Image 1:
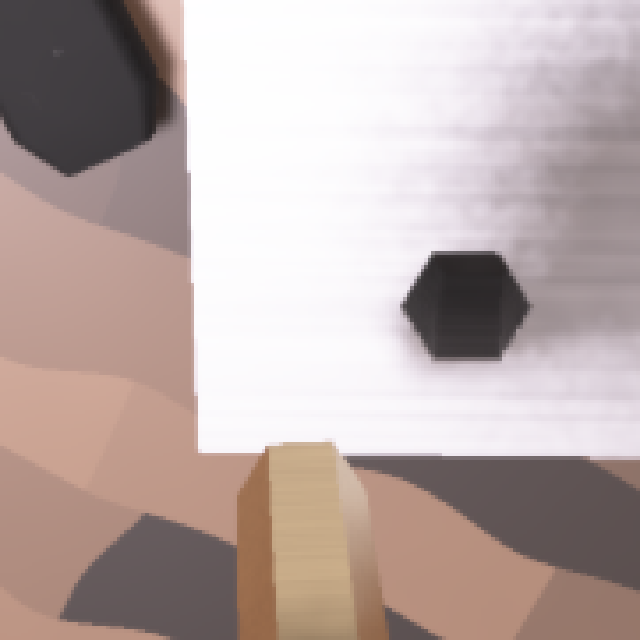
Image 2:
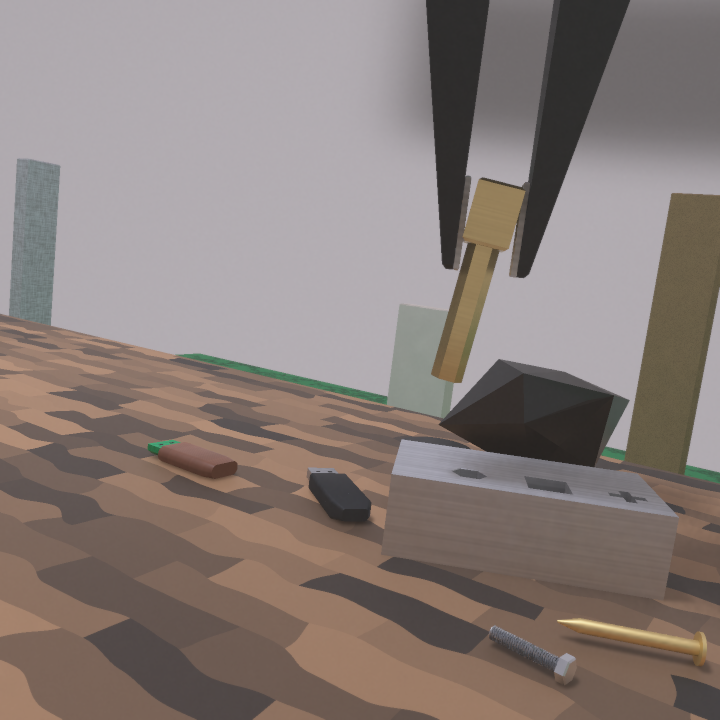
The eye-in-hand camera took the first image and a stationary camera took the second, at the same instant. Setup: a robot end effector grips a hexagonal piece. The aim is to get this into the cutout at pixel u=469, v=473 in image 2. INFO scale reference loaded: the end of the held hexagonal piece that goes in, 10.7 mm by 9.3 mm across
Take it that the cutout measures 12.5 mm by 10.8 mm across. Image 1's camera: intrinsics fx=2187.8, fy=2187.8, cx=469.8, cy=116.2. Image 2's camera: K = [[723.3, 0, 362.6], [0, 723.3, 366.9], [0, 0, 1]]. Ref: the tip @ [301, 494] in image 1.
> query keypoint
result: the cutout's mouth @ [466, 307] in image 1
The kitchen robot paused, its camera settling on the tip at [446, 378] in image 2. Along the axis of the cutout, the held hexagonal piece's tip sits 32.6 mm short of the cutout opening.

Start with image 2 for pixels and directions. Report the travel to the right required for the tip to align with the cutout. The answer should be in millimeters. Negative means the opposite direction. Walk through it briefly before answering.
Tip at [446, 378], cutout at [469, 473]
Gap along the axis ≈ 32.6 mm
Pushed straight in, it lands at [433, 471]
Its miss has a component of 36.3 px to the left
Scale that way ≈ 2.93 px/mm
Offset = 36.3 / 2.93 = 12.4 mm
Final answer: +12.4
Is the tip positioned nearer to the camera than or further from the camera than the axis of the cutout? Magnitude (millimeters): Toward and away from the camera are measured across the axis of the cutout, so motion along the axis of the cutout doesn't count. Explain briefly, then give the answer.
Image 2: tip at [446, 378], cutout at [469, 473]
Image 1: tip at [301, 494], cutout at [466, 307]
Let g be the gap along the axis, d the offset away from image 2's camera, and s the offset to the right in image 2
s ≈ -12.4 mm
In image 2 it looks 29.9 mm out along the axis: 0.97 g + 0.26 d + 0.01 s = 29.9
In image 1 it looks 16.6 mm out along the axis: 0.33 g - 0.94 d - 0.04 s = 16.6
Solving: g = 32.5 mm, d = -5.7 mm
Final answer: 5.7 mm nearer
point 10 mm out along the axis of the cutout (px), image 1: [462, 343]
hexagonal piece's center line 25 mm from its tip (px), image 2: [466, 306]
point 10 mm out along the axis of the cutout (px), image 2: [473, 445]
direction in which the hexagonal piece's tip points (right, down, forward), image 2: [-0.25, 0.96, 0.15]
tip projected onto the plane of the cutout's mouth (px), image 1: [336, 356]
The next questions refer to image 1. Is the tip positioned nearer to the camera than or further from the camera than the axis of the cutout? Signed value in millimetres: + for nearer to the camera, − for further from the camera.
-7.2
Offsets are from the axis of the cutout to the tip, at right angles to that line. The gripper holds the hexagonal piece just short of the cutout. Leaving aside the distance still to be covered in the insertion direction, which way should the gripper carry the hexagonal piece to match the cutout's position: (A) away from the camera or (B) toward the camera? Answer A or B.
B
